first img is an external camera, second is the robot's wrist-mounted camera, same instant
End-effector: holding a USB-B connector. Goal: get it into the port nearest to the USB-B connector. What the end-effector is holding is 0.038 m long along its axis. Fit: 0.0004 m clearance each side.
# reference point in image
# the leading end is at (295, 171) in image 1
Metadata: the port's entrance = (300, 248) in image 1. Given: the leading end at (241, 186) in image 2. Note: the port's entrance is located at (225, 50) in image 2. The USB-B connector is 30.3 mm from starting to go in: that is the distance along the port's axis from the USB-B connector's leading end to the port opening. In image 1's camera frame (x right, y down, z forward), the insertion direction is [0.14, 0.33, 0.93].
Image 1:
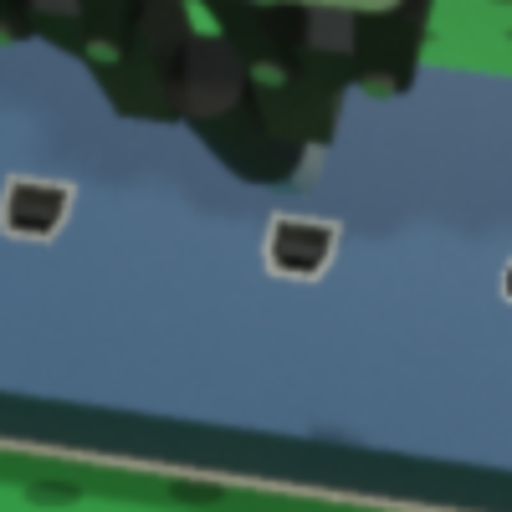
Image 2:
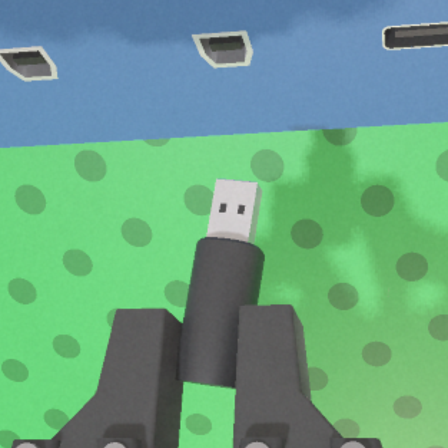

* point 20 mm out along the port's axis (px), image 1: (279, 186)
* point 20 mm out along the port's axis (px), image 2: (219, 135)
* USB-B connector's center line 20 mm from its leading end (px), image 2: (225, 287)
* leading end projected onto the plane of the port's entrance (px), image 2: (249, 55)
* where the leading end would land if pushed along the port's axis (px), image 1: (325, 265)
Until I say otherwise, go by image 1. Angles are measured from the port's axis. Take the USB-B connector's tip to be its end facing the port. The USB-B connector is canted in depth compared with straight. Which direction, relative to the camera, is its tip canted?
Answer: Away from the camera
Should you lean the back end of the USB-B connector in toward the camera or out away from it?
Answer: away
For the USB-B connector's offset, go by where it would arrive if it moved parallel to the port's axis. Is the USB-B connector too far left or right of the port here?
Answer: right
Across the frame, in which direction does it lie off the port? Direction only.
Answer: right
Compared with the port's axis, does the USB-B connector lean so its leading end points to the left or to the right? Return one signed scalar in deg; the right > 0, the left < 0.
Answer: 11
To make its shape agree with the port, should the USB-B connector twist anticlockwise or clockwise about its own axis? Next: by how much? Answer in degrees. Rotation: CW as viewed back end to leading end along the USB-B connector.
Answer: 0°
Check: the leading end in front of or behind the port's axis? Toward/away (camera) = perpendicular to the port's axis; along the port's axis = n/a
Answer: in front
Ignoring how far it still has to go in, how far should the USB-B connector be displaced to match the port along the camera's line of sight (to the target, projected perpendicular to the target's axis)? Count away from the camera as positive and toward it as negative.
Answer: +4.1 mm
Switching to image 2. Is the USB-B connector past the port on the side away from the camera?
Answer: Yes
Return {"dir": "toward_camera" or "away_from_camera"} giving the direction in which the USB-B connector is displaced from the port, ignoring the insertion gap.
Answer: {"dir": "away_from_camera"}
